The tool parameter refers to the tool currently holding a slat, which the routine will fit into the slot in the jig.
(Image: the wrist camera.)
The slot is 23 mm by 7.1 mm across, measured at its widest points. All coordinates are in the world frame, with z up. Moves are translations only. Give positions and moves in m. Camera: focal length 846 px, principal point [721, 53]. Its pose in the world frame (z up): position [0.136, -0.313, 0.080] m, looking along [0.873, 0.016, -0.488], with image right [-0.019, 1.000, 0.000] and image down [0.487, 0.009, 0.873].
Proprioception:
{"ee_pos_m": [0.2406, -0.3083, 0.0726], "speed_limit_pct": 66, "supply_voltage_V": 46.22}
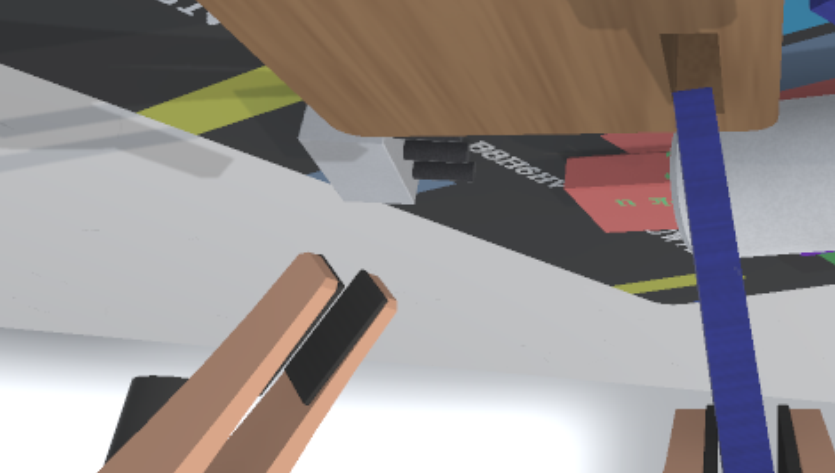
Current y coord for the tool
-0.3083
